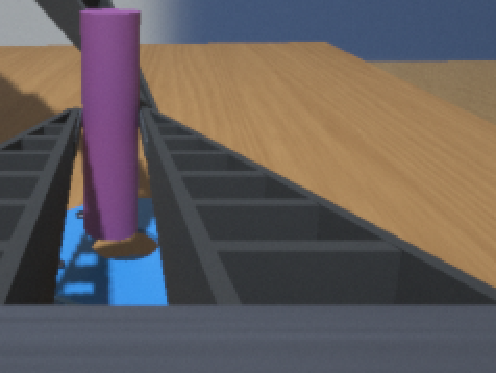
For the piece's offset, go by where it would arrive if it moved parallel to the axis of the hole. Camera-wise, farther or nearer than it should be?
Nearer
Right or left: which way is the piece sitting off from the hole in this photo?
left
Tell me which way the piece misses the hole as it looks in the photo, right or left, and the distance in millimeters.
Left, 5 millimeters
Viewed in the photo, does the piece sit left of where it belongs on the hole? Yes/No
Yes
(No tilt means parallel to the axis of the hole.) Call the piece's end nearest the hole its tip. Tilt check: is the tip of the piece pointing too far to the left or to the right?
left
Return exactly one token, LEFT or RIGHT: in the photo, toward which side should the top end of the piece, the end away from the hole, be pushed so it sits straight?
LEFT
